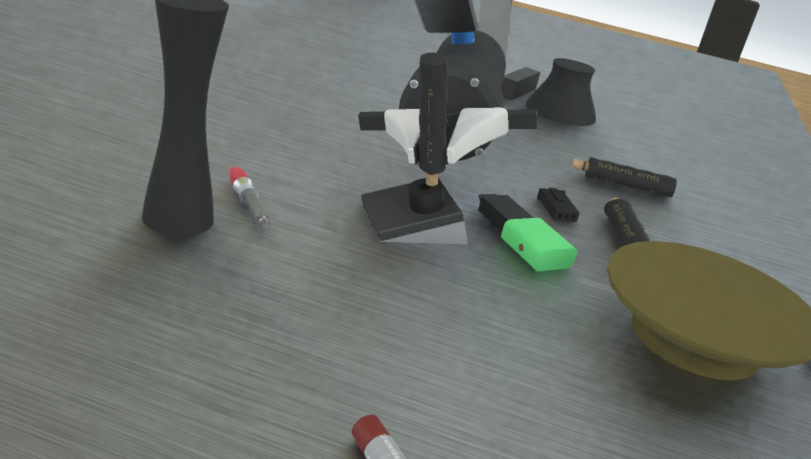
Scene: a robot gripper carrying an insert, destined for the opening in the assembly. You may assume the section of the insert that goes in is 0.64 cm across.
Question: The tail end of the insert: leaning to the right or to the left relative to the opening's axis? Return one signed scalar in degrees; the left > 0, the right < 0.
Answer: -6
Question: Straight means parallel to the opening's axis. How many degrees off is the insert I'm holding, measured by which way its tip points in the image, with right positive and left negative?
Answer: -6°
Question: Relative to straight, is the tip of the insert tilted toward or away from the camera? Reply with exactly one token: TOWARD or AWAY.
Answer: AWAY
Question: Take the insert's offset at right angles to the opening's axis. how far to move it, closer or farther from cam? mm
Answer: closer, 2.0 mm
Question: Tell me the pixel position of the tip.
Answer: (431, 183)
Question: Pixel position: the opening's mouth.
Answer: (425, 186)
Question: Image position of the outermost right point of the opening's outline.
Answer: (431, 185)
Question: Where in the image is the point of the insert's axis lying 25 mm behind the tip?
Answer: (432, 141)
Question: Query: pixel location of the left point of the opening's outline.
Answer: (418, 187)
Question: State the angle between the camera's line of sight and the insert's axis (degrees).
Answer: 59°
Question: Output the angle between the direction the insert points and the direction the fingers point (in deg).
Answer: 92°
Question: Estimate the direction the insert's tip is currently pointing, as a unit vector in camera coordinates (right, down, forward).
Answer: [0.01, 0.83, 0.56]
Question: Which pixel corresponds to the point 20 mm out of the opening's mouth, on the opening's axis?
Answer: (421, 152)
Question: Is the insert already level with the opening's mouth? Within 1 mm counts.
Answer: yes
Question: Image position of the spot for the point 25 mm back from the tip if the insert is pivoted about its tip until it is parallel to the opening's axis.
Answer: (427, 140)
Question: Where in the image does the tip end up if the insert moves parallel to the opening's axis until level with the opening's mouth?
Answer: (432, 183)
